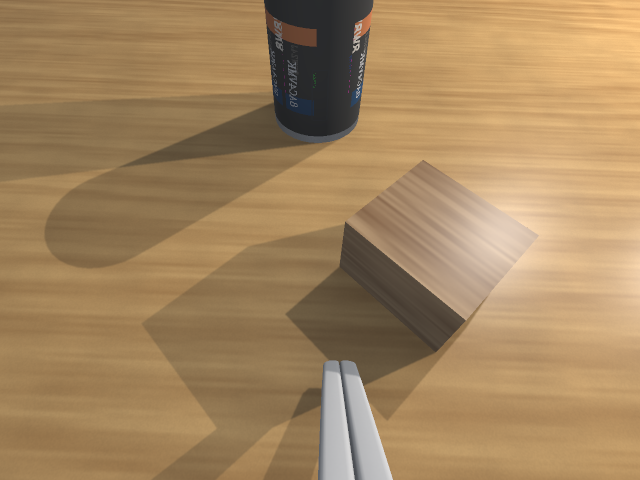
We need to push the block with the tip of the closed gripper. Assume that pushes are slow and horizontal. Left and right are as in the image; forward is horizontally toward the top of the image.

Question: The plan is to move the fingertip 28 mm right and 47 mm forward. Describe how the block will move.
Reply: It slides, and turns clockwise by about 10° (seen from above).

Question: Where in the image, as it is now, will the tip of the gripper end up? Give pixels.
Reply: (398, 259)

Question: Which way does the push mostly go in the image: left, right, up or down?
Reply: up

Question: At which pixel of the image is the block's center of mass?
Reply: (429, 252)

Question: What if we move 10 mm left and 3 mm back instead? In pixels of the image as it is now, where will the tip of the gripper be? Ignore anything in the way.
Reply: (312, 373)

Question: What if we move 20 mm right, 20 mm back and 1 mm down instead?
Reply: (398, 423)
